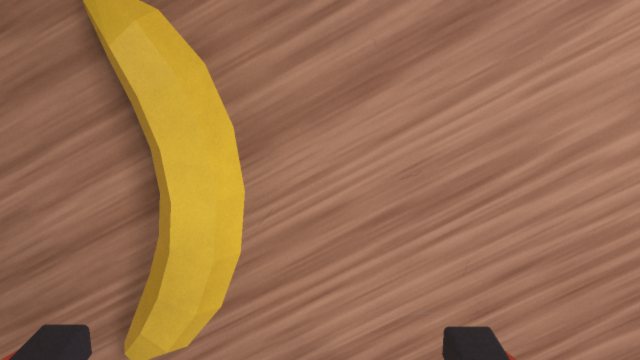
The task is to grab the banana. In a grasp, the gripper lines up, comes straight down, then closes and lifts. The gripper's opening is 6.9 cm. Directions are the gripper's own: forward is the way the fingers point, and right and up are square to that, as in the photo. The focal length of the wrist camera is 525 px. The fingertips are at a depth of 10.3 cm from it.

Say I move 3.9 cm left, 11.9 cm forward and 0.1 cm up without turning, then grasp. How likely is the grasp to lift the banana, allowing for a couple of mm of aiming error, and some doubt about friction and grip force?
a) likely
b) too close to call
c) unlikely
a

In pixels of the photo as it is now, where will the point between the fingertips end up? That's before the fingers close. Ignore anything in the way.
(201, 185)

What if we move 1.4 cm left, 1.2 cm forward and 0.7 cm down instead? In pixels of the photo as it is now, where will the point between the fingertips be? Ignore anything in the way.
(210, 337)
